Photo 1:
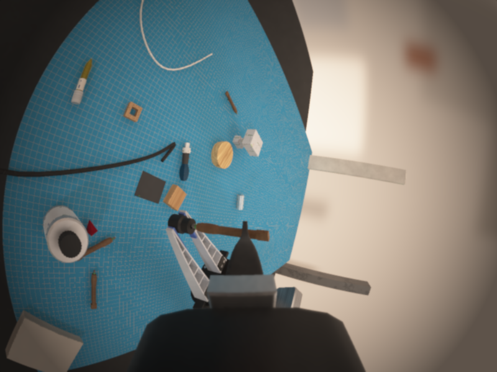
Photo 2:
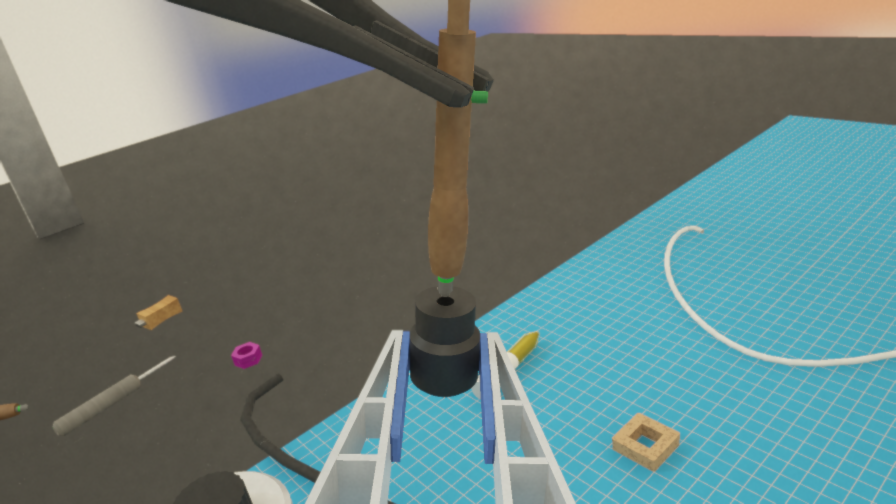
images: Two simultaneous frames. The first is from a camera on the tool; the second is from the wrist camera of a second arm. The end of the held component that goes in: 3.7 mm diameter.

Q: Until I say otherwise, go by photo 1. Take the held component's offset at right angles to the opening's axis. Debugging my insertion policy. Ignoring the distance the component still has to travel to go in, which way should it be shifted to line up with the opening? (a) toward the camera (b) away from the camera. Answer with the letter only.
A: b

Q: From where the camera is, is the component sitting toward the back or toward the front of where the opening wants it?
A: front

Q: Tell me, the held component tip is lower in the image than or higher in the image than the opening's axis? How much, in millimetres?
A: Higher, 1 mm

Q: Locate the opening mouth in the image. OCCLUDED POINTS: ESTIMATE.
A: (191, 226)

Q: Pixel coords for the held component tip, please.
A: (191, 225)

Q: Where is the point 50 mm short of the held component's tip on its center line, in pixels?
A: (243, 233)

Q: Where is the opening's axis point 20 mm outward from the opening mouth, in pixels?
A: (210, 230)

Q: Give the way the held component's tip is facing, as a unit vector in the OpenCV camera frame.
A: [-0.95, -0.04, 0.31]

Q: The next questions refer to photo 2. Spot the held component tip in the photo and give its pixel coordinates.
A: (444, 294)

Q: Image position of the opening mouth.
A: (445, 301)

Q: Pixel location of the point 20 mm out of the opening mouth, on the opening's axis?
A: (447, 226)

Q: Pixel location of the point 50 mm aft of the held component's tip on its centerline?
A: (454, 88)

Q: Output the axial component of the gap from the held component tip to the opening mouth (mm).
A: 1 mm

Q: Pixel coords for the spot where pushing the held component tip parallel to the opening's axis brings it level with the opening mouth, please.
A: (444, 297)

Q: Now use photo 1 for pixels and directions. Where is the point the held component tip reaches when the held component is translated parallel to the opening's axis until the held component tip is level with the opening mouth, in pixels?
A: (191, 225)
